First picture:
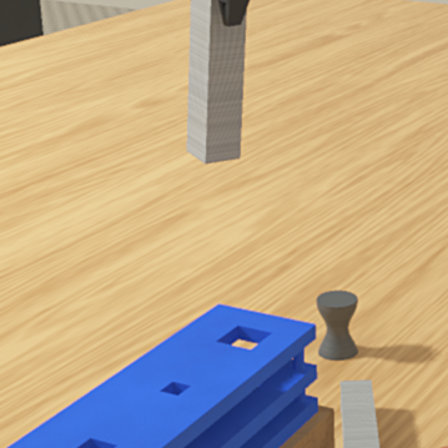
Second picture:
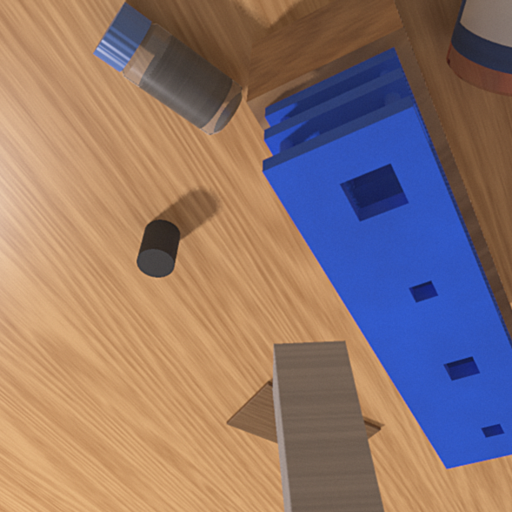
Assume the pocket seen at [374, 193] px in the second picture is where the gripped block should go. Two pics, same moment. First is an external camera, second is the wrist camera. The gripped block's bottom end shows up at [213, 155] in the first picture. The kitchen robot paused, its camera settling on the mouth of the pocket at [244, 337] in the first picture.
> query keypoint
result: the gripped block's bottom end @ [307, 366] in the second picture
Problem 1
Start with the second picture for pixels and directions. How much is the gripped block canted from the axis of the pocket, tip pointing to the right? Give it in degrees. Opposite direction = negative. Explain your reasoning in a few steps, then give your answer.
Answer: Tip at [307, 366]
30 mm back along its center line: [327, 488]
If it were straight, that would be at [312, 492]
The difference has a component of 15.5 px to the right
At about 5.36 px/mm, that's 15.5 / 5.36 = 2.9 mm
Its tail end leans asin(2.9 / 30) = 6° that way, so its tip points to the left
So: -6

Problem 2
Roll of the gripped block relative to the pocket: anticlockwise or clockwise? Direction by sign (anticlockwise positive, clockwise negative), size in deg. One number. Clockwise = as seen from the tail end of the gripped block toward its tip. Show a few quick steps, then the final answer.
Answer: Across its tip, its midline runs from [273, 367] to [342, 364]
Matched to the pocket, that would run from [276, 378] to [339, 353]
So it's rolled about 28° clockwise
So: -28

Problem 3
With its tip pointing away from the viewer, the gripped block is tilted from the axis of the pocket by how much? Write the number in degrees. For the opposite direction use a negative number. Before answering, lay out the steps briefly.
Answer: Tip at [307, 366]
30 mm back along its center line: [327, 488]
If it were straight, that would be at [312, 492]
The difference has a component of 2.6 px toward the viewer
At about 2.77 px/mm, that's 2.6 / 2.77 = 0.9 mm
Its tail end leans asin(0.9 / 30) = 2° that way, so its tip points away from the viewer
So: 2

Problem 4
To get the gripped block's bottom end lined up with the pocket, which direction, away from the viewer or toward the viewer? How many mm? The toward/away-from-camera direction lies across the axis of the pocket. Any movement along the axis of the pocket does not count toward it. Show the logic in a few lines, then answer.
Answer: The second picture: tip at [307, 366], pocket at [374, 193]
The first picture: tip at [213, 155], pocket at [244, 337]
Let g be the gap along the axis, d the offset away from the second picture's camera, and s the offset to the right in the second picture
s ≈ -21.8 mm
In the second picture it looks 34.7 mm out along the axis: 0.59 g + 0.8 d + 0.07 s = 34.7
In the first picture it looks 72.0 mm out along the axis: 0.9 g - 0.27 d - 0.34 s = 72.0
Solving: g = 69.9 mm, d = -6.3 mm
So: away, 6.3 mm

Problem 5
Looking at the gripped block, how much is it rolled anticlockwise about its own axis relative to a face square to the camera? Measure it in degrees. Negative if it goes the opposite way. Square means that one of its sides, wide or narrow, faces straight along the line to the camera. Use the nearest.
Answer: -9

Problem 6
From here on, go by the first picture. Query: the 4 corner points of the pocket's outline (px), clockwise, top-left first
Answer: [215, 341], [237, 325], [272, 332], [250, 349]

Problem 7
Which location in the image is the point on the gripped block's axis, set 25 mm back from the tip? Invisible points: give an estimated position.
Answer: [215, 94]

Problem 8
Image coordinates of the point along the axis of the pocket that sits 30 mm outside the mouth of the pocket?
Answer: [240, 267]

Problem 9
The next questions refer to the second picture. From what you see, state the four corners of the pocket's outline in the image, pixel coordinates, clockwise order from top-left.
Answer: [339, 183], [390, 163], [409, 203], [359, 221]

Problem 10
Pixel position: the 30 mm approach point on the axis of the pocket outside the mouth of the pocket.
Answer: [386, 258]

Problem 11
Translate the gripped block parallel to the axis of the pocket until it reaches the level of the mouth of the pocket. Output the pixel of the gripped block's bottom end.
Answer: [301, 185]

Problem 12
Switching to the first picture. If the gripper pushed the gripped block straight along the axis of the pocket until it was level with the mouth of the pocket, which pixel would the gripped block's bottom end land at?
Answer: [222, 316]
